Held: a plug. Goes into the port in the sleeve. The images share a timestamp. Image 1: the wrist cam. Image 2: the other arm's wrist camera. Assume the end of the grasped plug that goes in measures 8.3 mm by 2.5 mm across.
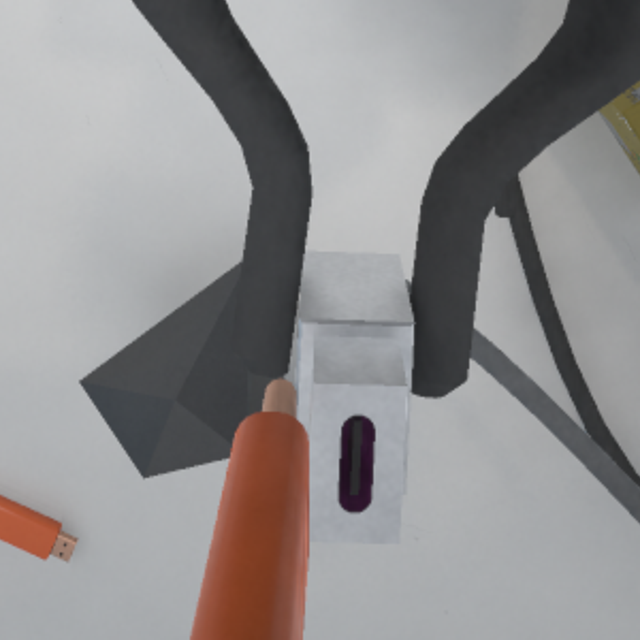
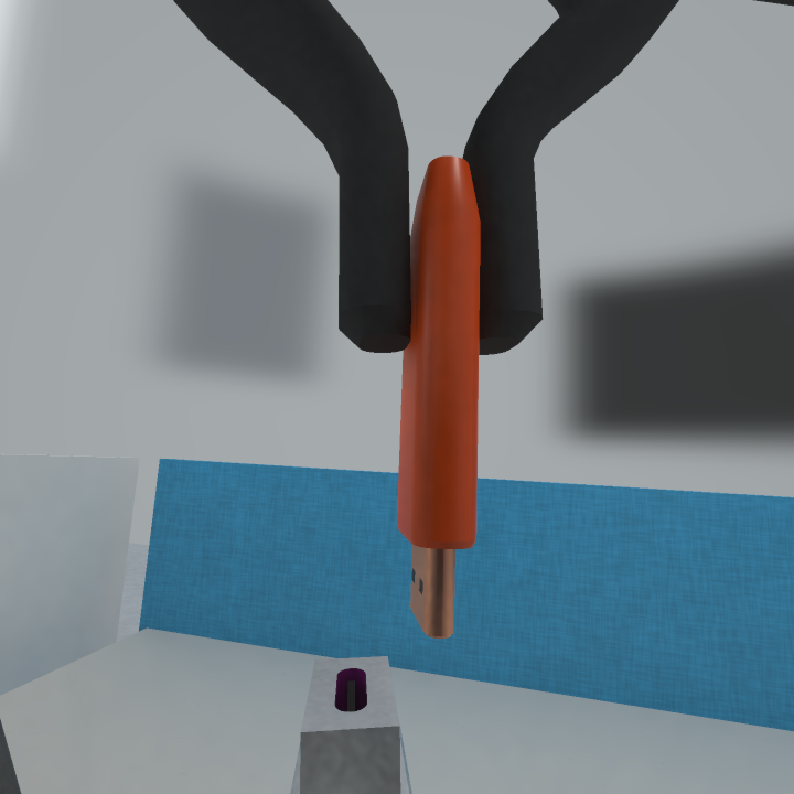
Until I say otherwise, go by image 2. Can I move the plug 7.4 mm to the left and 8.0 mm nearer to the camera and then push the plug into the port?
Not yet. That move goes the wrong way. Swing the plug's tail end 3° to the left, pivoting on its tip. Turn it 2° clockwise, as seen from its tail end. Move the plug 7.4 mm to the left and 8.0 mm further from the camera. Then guide it straight in.
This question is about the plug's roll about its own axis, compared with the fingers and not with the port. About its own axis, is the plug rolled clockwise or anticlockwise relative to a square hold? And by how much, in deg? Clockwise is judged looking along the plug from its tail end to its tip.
0°
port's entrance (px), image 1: [356, 464]
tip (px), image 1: [280, 429]
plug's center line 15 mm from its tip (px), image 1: [259, 584]
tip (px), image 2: [430, 621]
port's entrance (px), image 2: [351, 688]
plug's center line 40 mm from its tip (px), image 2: [441, 189]
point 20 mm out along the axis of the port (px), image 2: [351, 485]
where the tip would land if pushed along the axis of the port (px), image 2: [432, 733]
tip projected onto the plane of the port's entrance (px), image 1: [284, 366]
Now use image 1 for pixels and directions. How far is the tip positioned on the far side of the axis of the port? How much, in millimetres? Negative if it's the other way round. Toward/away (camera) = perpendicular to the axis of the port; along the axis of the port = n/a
-8.9
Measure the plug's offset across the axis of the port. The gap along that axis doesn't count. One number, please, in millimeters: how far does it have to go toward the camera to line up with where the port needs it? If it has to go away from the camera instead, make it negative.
-8.9 mm
